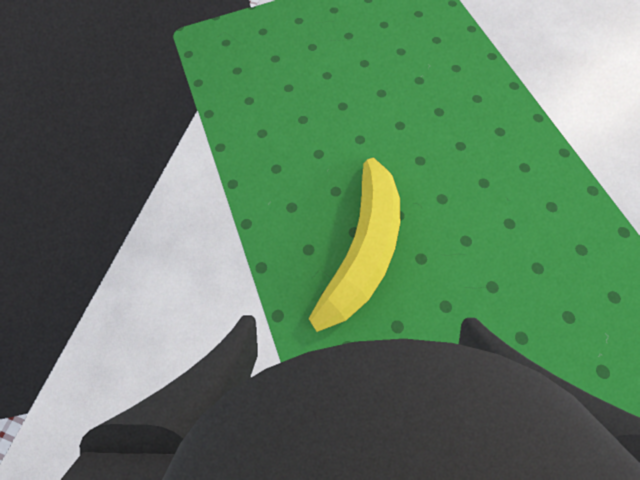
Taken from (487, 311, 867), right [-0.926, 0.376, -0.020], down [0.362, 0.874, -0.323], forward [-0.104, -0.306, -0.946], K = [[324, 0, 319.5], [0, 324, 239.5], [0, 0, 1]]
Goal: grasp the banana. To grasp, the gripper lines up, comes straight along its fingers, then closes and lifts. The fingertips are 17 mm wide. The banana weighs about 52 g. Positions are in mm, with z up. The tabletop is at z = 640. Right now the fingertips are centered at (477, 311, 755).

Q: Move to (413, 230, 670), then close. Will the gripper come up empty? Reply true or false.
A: true

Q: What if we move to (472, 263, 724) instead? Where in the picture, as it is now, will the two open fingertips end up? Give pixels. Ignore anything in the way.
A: (248, 237) and (389, 238)

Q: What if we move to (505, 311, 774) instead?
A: (143, 375) and (391, 379)

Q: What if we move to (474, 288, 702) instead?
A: (269, 294) and (399, 295)

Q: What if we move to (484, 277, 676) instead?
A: (255, 291) and (367, 292)

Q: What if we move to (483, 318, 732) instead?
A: (259, 364) and (430, 366)

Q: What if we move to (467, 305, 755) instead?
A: (280, 308) and (476, 310)
